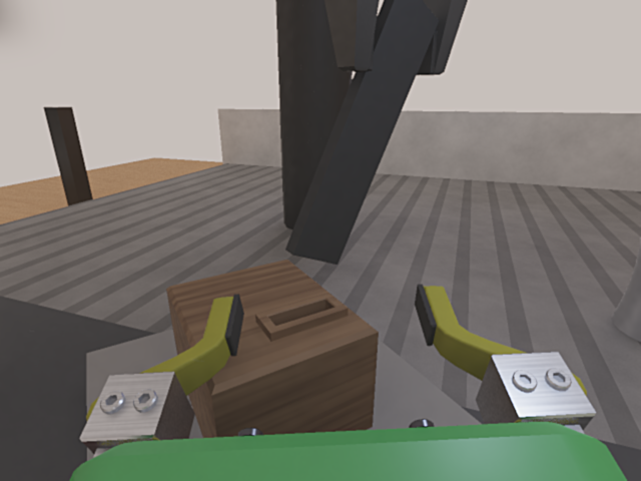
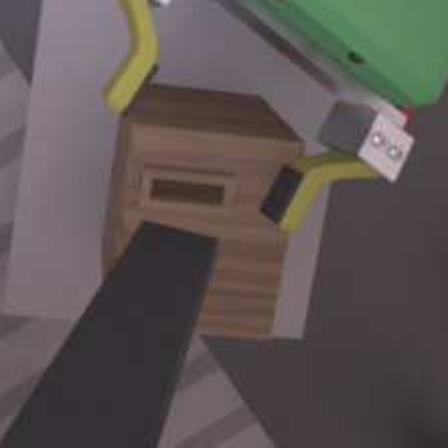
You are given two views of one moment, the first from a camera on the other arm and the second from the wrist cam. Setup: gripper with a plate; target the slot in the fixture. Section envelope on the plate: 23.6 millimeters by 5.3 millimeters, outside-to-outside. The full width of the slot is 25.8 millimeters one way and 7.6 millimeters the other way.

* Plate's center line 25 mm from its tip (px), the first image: (337, 197)

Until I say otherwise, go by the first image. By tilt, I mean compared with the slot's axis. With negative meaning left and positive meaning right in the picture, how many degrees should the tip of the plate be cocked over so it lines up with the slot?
22°
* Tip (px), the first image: (312, 257)
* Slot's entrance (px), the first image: (302, 310)
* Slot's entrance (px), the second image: (187, 193)
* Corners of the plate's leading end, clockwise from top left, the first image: (285, 249), (329, 259), (337, 265), (292, 255)

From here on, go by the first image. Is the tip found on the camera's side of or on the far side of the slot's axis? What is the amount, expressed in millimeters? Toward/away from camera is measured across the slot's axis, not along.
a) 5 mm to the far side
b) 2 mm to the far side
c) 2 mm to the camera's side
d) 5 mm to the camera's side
a

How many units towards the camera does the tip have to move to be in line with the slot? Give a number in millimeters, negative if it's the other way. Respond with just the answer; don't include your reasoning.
5
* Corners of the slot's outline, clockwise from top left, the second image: (152, 179), (225, 186), (221, 207), (149, 199)

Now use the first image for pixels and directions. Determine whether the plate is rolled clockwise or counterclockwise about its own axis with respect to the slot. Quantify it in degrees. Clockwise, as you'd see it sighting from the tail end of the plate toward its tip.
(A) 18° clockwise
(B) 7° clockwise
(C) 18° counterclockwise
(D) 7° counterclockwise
D
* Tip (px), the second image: (179, 236)

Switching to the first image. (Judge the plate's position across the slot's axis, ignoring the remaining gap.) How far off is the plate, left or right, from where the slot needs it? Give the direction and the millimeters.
4 mm right

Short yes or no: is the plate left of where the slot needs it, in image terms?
No
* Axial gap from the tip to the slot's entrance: 20 mm
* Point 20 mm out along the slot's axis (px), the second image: (200, 230)

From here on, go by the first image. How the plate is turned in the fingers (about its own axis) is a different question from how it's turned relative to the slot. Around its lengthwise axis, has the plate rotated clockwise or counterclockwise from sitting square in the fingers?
Clockwise
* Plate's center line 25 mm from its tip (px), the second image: (154, 290)
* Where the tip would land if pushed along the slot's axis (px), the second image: (169, 198)
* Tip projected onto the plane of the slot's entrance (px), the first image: (312, 303)

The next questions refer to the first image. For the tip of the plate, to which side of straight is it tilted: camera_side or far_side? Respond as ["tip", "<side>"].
["tip", "camera_side"]

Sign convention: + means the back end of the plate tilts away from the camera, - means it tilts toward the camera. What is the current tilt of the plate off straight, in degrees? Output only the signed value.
+12
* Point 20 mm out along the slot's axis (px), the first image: (301, 264)

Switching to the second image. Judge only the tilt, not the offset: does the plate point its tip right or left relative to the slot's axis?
Right

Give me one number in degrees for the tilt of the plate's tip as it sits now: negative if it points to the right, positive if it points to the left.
-23°
